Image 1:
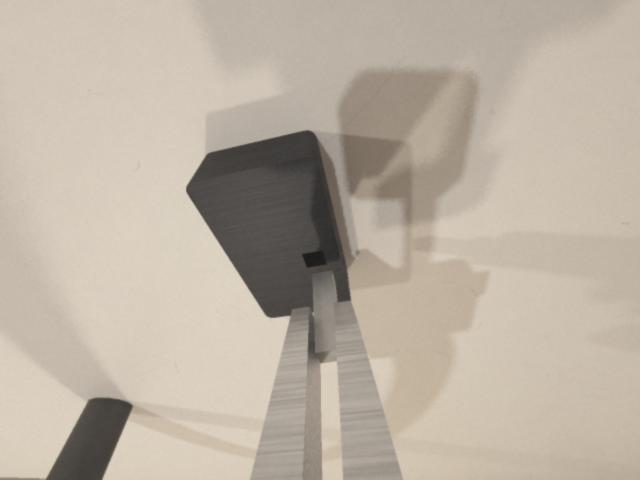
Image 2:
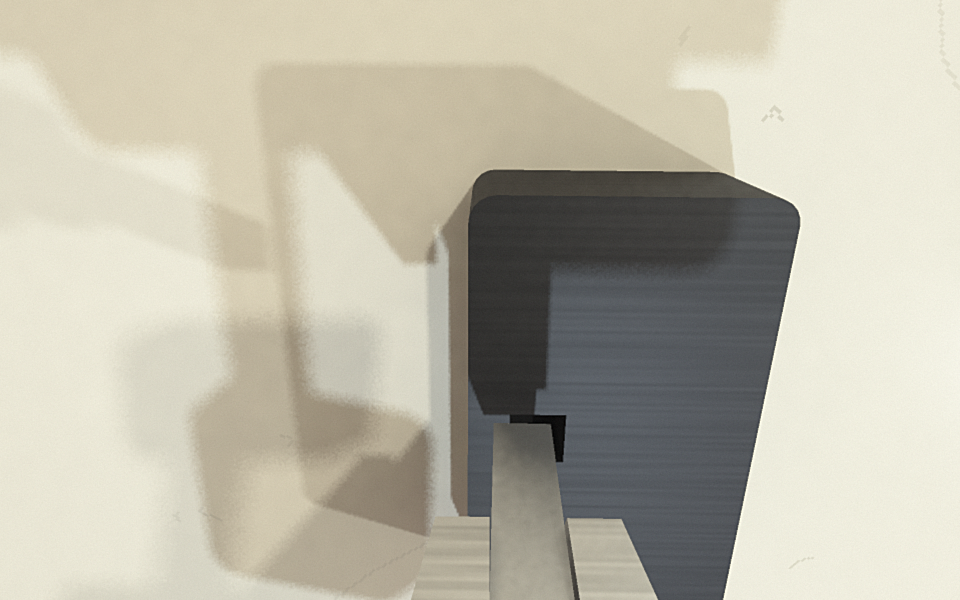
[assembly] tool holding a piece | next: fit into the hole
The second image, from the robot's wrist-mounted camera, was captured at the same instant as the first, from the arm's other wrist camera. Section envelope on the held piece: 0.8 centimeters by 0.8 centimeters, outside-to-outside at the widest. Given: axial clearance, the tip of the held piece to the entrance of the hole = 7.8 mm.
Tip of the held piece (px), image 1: (324, 278)
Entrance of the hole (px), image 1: (314, 259)
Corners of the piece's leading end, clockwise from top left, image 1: (312, 273), (331, 270), (335, 282), (316, 286)
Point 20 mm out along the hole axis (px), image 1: (315, 298)
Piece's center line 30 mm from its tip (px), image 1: (329, 349)
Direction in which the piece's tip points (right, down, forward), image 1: [-0.05, -0.67, 0.74]
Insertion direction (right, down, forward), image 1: [-0.03, -0.67, 0.74]
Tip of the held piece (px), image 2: (521, 447)
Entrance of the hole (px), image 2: (536, 438)
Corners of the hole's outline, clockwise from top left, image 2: (509, 414), (566, 415), (563, 462), (508, 461)
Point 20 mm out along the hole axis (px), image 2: (549, 530)
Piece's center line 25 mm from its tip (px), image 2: (528, 588)
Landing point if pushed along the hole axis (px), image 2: (518, 417)
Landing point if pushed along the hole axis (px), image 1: (323, 264)
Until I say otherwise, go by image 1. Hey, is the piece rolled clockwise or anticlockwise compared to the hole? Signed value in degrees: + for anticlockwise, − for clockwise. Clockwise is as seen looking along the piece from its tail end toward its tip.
0
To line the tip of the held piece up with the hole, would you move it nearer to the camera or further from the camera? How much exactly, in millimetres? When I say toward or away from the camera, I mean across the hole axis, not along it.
Nearer, 3.1 mm
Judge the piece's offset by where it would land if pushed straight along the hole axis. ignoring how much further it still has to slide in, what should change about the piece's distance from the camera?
make it closer
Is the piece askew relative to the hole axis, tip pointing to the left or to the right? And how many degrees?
Left, 1 deg
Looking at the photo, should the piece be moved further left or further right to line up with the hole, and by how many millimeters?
Further left, 3.7 mm
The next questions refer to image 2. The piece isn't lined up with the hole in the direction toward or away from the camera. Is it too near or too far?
Too near
